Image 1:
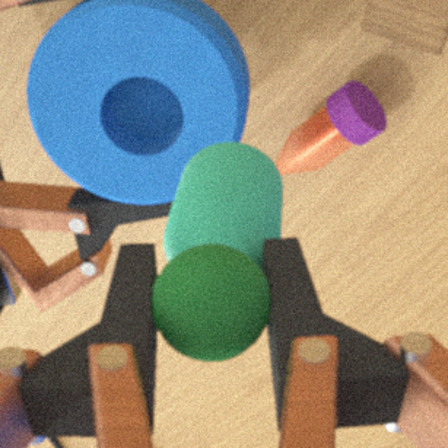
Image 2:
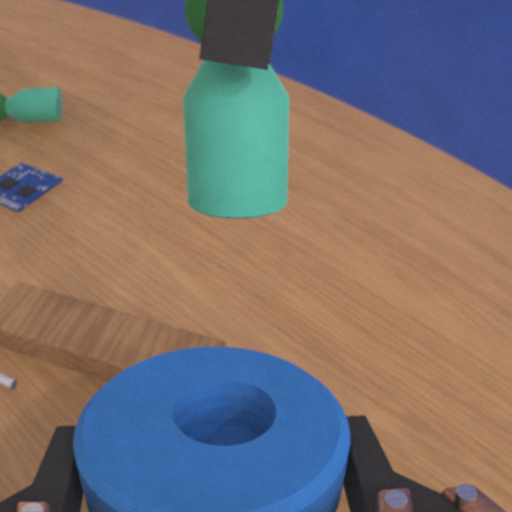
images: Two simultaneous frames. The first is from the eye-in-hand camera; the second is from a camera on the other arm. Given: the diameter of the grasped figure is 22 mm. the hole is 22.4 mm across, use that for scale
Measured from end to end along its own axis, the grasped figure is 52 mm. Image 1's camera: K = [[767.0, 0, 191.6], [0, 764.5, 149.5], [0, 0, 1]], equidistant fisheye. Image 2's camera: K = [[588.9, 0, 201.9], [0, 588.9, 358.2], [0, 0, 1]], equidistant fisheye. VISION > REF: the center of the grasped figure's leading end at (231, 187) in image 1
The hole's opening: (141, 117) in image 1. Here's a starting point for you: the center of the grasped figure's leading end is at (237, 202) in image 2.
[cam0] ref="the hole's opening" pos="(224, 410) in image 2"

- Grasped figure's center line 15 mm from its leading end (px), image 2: (236, 136)
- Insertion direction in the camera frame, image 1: [0.13, -0.40, 0.91]
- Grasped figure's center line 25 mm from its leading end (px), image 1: (221, 248)
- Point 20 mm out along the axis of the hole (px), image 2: (223, 331)
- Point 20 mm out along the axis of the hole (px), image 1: (125, 147)
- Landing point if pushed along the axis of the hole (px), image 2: (238, 343)
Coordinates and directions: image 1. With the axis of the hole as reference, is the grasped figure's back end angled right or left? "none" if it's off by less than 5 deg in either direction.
none
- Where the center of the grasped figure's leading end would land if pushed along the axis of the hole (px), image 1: (243, 123)
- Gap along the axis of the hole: 37.4 mm
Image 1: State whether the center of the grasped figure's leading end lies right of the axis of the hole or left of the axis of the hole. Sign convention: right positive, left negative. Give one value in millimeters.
25.5
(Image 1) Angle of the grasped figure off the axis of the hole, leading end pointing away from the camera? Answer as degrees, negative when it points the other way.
0.0
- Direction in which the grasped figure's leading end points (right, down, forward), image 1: [0.13, -0.40, 0.91]
